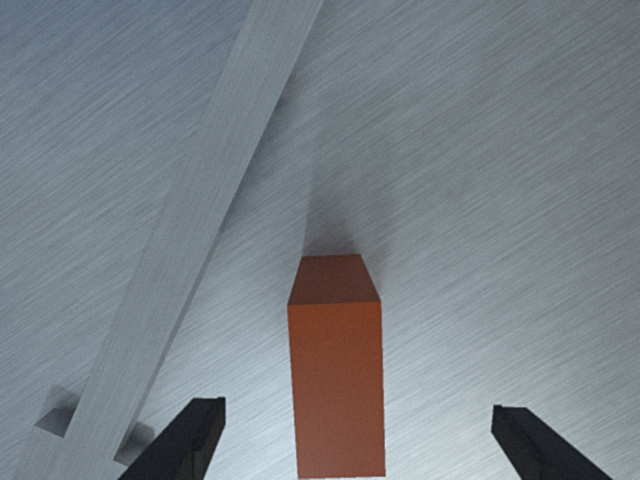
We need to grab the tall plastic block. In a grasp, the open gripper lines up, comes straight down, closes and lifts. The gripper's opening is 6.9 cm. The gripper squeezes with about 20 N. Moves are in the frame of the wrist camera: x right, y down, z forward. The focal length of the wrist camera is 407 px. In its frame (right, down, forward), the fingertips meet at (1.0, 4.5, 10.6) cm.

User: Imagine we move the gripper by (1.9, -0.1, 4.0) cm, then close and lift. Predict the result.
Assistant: A finger hits the tall plastic block on the way in.
